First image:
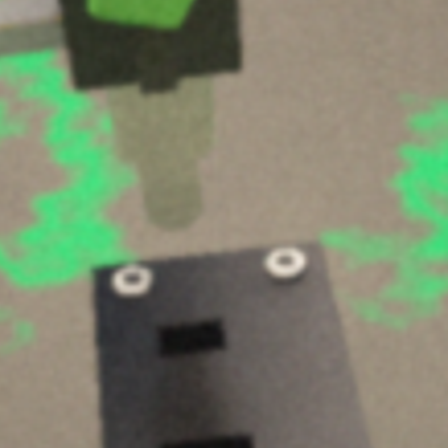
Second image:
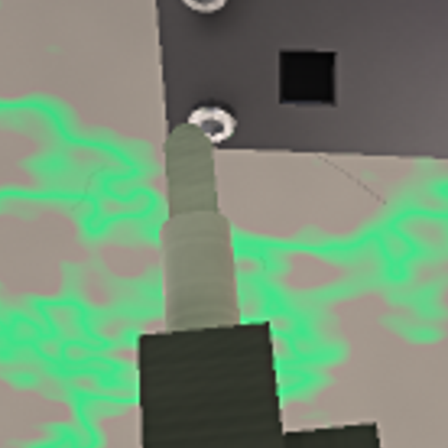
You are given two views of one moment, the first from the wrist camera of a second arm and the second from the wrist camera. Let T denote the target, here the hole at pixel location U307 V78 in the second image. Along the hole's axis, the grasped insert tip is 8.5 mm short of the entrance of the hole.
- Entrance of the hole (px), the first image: [191, 336]
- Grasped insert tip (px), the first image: [175, 224]
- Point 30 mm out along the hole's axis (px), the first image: [172, 144]
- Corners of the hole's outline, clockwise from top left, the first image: [159, 325], [220, 318], [225, 348], [162, 355]
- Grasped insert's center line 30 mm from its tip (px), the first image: [155, 53]
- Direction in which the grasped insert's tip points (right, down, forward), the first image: [-0.02, 0.49, 0.87]
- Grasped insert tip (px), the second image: [187, 132]
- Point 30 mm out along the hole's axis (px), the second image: [289, 304]
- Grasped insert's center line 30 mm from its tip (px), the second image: [207, 379]
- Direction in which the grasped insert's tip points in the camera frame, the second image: [-0.12, -0.62, 0.77]
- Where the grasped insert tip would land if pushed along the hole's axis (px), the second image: [196, 75]
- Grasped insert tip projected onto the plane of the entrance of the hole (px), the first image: [180, 274]

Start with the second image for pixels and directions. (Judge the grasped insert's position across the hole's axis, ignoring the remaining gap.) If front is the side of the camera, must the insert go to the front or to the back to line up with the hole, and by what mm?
To the front, 1.7 mm.

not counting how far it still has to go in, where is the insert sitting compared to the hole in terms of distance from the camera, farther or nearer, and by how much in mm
farther, 1.7 mm

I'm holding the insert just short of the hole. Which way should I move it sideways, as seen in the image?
Right.

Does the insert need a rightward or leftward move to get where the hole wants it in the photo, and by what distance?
Rightward, 12.4 mm

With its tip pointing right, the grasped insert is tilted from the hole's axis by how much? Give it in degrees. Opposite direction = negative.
-10
